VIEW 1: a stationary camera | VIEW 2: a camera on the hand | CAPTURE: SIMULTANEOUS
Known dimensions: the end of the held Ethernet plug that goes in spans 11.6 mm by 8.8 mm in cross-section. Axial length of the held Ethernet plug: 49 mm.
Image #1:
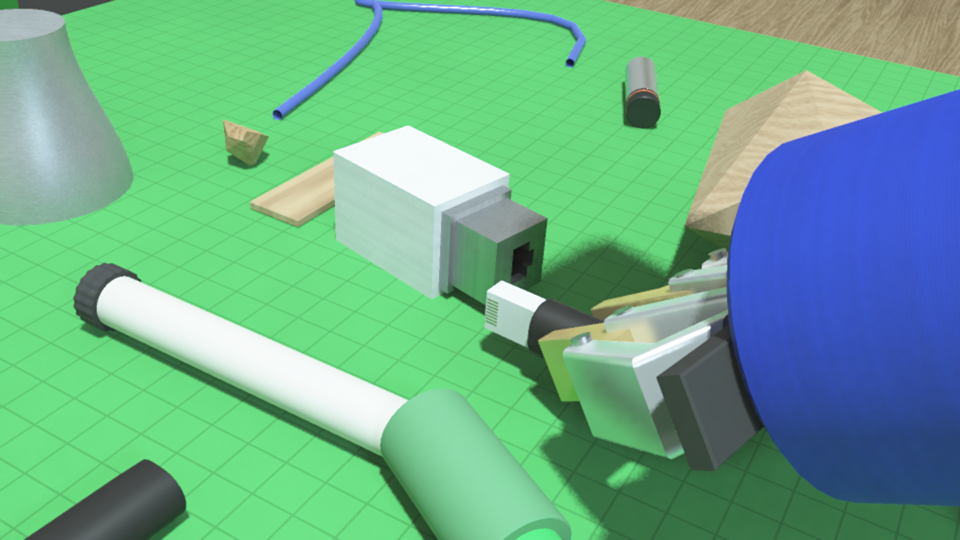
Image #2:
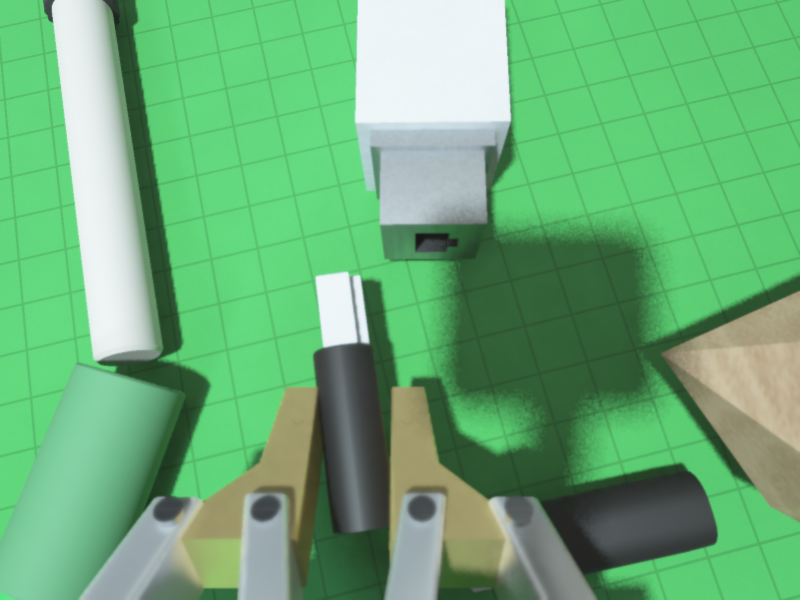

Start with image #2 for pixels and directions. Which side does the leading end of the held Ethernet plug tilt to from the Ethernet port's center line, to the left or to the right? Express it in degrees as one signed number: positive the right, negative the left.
-8
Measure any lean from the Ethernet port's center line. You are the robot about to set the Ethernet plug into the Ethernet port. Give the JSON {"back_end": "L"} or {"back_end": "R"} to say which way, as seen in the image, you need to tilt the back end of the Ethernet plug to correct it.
{"back_end": "L"}
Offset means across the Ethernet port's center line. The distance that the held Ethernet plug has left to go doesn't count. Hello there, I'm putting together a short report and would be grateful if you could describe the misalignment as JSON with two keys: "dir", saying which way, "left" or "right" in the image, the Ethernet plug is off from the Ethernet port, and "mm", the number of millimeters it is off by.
{"dir": "left", "mm": 21}
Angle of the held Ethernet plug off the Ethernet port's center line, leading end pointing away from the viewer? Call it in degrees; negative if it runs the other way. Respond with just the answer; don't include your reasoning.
1
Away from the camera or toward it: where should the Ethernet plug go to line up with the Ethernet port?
Toward it
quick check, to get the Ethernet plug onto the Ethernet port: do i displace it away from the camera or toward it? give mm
toward the camera, 1 mm
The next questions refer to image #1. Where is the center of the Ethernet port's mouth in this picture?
(520, 263)
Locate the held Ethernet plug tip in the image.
(492, 303)
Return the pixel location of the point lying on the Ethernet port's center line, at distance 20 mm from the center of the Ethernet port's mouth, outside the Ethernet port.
(574, 293)
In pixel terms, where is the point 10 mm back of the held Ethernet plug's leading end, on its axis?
(523, 317)
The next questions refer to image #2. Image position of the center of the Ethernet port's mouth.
(431, 243)
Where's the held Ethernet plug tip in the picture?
(334, 281)
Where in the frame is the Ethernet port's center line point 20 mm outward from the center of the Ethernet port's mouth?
(432, 334)
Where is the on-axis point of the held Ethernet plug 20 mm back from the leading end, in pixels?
(346, 374)
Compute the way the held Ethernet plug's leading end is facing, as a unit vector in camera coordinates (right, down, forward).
[-0.14, -0.95, 0.26]
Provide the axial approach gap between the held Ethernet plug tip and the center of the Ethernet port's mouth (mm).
9
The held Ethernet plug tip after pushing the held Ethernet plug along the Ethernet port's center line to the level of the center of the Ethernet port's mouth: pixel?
(335, 243)
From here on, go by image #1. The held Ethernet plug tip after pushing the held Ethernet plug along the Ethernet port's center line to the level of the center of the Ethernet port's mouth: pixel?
(469, 290)
